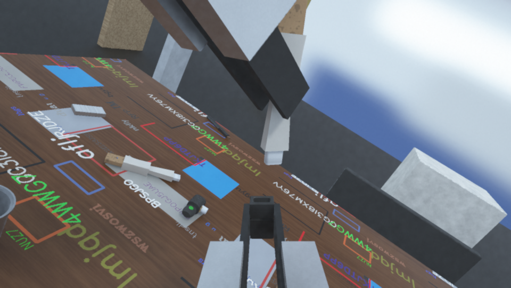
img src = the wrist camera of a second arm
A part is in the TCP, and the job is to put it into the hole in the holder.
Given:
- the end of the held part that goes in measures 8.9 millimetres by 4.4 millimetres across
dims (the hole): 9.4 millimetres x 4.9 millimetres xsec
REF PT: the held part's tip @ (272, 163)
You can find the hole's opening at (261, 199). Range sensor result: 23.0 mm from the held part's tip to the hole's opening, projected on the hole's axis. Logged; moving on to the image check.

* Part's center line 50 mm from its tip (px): (284, 63)
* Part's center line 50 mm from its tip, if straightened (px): (274, 62)
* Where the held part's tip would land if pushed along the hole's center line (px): (272, 202)

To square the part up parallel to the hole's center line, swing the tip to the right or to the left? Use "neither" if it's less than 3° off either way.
Right

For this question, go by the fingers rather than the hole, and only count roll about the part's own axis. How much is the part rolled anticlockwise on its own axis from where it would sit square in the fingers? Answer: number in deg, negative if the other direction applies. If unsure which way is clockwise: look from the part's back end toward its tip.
-24.1

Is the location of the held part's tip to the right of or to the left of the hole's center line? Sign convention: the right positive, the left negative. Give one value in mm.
5.6

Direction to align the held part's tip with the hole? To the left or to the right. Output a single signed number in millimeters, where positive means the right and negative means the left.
-5.6

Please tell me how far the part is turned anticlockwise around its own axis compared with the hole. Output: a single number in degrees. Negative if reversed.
19.6

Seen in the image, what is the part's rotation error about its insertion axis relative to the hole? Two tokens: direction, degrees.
anticlockwise 19.6

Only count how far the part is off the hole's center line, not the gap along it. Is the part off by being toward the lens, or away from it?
Toward the lens, 2.4 mm.

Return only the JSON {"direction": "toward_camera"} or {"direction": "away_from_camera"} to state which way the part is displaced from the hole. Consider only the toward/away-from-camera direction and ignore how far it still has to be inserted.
{"direction": "toward_camera"}

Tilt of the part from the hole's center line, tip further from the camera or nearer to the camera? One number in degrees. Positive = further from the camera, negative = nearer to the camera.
-0.8
